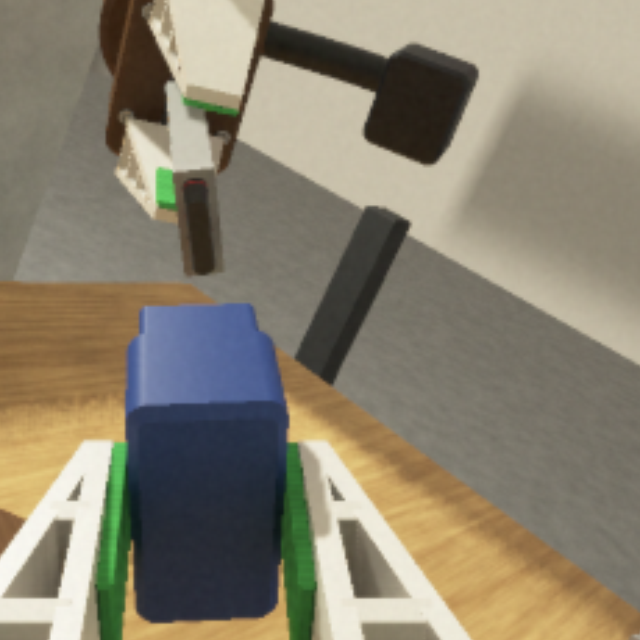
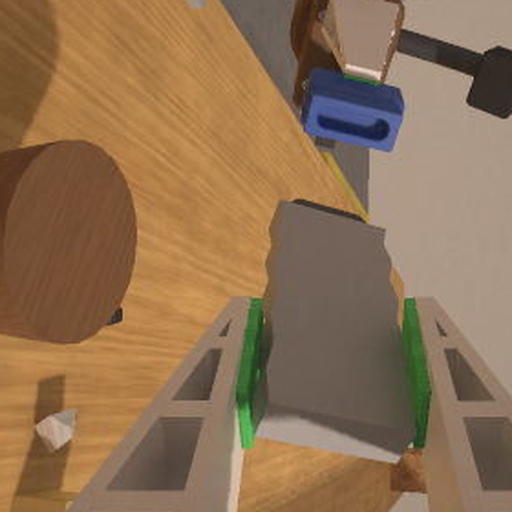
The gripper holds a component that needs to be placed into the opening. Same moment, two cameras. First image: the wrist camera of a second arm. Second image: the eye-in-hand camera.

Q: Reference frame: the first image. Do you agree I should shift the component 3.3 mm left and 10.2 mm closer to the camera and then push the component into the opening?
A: Not yet. Swing the component's tail end 2 degrees farther from the camera, pivoting on its leading end. Roll it 5 degrees counterclockwise, as seen from its tail end. Then make that move, and slide it straight in.

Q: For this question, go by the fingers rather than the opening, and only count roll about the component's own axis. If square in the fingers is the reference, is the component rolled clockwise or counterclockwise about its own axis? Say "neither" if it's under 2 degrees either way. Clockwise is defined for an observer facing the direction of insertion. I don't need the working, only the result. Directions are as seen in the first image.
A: clockwise

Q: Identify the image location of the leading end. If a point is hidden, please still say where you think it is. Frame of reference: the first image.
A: (200, 239)

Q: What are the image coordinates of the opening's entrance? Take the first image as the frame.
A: (197, 400)

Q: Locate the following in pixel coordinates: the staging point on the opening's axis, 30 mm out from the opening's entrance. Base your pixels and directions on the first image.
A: (188, 288)

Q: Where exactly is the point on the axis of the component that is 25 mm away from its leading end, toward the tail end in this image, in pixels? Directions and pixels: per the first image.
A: (194, 185)

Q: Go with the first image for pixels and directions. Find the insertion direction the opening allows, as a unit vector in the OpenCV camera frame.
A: [0.06, 0.49, -0.87]

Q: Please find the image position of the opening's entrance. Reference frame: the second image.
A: (353, 124)

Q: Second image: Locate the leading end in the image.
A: (326, 213)

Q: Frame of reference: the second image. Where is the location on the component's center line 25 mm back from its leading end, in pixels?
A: (329, 280)

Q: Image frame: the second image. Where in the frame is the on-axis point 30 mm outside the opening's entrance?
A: (355, 166)

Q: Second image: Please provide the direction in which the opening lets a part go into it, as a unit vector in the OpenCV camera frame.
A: [0.00, -0.49, 0.87]

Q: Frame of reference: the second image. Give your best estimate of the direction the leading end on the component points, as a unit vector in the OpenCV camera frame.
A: [-0.04, -0.50, 0.86]

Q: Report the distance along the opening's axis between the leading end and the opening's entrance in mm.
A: 65.6 mm

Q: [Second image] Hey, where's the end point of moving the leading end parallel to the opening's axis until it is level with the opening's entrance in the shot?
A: (328, 107)

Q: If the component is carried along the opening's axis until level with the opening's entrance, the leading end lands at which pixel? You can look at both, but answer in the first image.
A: (225, 452)
